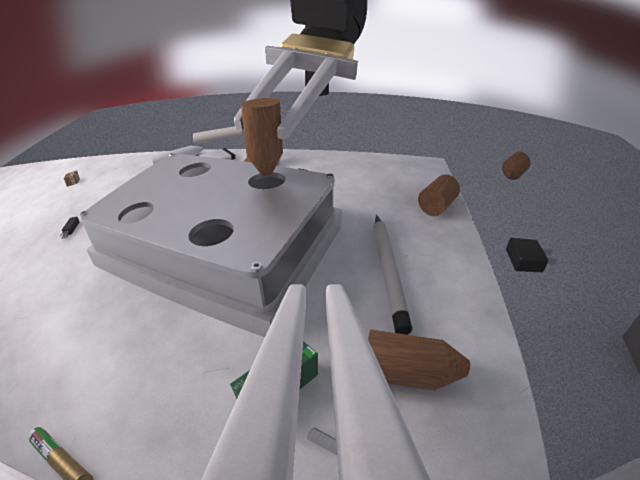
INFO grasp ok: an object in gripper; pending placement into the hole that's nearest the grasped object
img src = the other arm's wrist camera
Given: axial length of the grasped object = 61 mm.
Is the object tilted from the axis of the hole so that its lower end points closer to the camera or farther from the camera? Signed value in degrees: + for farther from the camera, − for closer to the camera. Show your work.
If it were straight, the object would be seen about 65° from end-on
It's seen about 65° from end-on
Its upper end leans 65 - 65 = 0°
Answer: 0
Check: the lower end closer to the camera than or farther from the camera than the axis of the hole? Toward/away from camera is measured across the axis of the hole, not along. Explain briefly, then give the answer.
Lower end at (266, 173), hole at (266, 180)
Gap along the axis ≈ 3.5 mm
Pushed straight in, it lands at (266, 176)
Its miss has a component of 3.3 px farther from the camera
Scale that way ≈ 0.53 px/mm
Offset = 3.3 / 0.53 = 6.2 mm
Answer: farther
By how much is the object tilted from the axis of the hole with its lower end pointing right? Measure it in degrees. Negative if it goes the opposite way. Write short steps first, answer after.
Lower end at (266, 173)
50 mm back along its center line: (261, 115)
If it were straight, that would be at (261, 115)
The difference has a component of 0.0 px left
At about 1.3 px/mm, that's 0.0 / 1.3 = 0.0 mm
Its upper end leans asin(0.0 / 50) = 0° that way
Answer: 0
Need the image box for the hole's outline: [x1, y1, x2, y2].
[248, 172, 285, 189]
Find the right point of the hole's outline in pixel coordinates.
(285, 178)
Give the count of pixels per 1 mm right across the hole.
1.2
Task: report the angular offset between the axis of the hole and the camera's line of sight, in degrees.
64°
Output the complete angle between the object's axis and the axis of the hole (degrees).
0°
